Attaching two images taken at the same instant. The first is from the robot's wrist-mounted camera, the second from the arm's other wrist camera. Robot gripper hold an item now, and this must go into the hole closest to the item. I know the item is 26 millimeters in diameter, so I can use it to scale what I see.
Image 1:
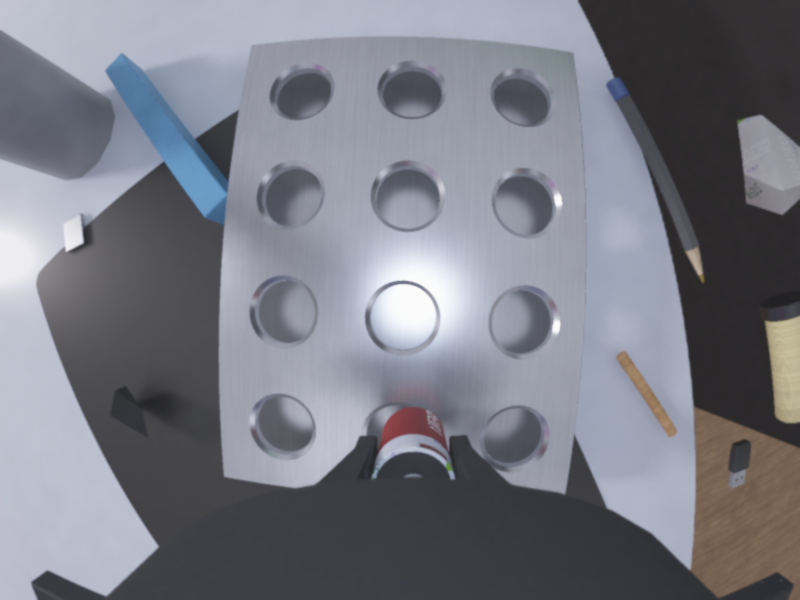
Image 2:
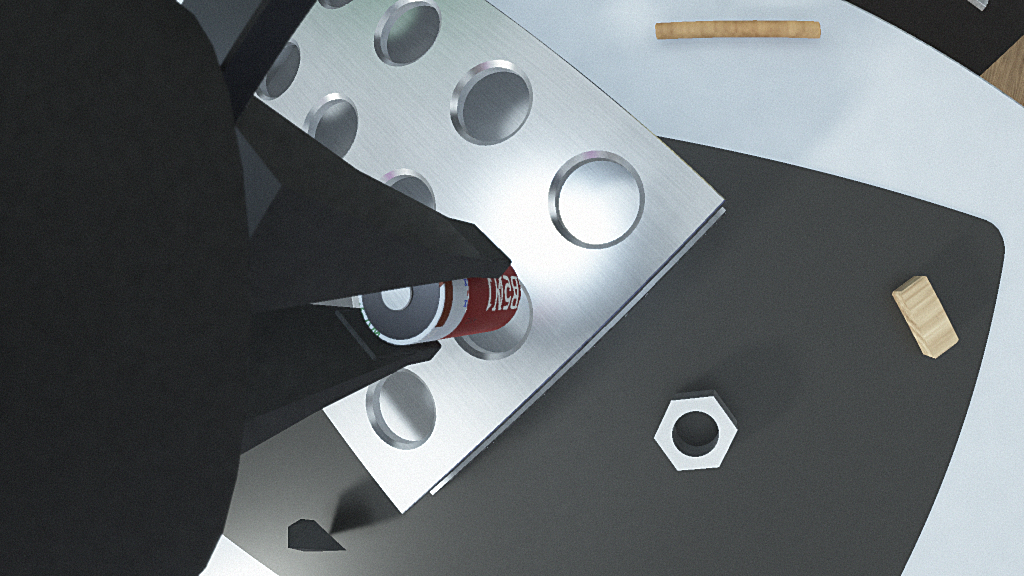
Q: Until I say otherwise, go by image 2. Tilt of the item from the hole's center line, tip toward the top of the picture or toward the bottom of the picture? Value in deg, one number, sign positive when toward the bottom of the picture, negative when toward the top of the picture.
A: 0

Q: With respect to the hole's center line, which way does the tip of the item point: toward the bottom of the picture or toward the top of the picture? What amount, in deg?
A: 0 deg

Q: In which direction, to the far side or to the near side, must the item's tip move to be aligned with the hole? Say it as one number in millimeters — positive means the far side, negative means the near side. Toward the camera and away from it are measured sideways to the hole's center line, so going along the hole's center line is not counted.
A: 3

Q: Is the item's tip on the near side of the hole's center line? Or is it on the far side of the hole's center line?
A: Near side

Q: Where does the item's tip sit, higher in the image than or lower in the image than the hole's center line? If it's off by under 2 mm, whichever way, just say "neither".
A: Higher

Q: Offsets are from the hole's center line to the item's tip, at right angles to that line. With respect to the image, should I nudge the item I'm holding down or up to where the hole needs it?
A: down
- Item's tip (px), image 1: (413, 436)
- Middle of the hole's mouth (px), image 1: (397, 437)
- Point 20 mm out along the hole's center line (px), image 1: (395, 453)
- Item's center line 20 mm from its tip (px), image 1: (413, 452)
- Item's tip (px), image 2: (484, 292)
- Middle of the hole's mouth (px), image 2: (488, 313)
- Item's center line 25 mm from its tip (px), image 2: (447, 292)
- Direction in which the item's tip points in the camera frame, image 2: [0.38, 0.00, 0.93]
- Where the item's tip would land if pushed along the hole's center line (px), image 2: (494, 291)
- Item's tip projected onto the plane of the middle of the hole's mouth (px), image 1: (413, 430)

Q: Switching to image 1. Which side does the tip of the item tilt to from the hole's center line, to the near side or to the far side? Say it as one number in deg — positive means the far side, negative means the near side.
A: 0

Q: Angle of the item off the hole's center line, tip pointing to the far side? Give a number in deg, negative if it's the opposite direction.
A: 0
